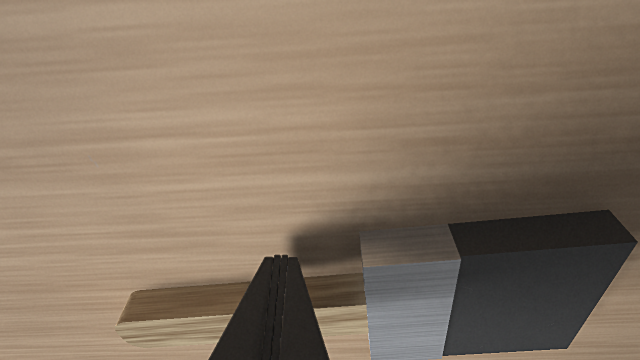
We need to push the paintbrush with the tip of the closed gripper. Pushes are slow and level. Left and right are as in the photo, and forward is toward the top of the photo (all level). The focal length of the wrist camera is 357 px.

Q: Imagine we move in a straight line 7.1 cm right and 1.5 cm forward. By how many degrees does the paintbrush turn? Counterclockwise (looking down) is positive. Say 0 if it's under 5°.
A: -32
